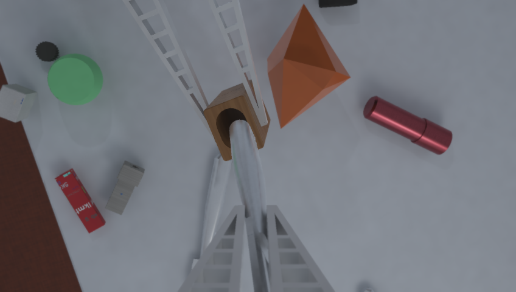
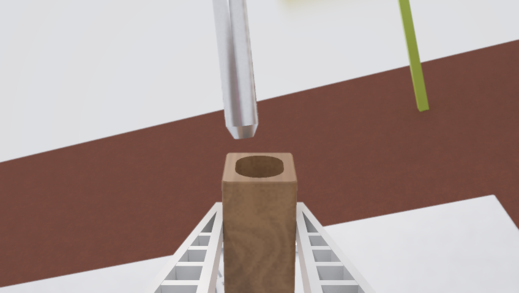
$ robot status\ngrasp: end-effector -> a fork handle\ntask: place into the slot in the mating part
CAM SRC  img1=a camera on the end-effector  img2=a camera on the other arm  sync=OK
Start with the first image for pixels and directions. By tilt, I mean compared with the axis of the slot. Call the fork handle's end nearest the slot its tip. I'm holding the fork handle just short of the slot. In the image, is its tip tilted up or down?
Up

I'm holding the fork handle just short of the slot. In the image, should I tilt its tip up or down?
Down

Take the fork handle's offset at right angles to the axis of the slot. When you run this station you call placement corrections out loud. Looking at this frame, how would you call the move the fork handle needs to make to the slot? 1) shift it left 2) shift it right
1

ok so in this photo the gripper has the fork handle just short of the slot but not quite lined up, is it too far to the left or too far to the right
too far to the right

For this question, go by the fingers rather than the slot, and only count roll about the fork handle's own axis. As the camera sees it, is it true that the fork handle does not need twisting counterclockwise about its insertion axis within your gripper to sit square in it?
Yes

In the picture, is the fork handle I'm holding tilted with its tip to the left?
Yes

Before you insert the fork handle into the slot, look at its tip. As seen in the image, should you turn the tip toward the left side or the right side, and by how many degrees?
The right side, 9 degrees
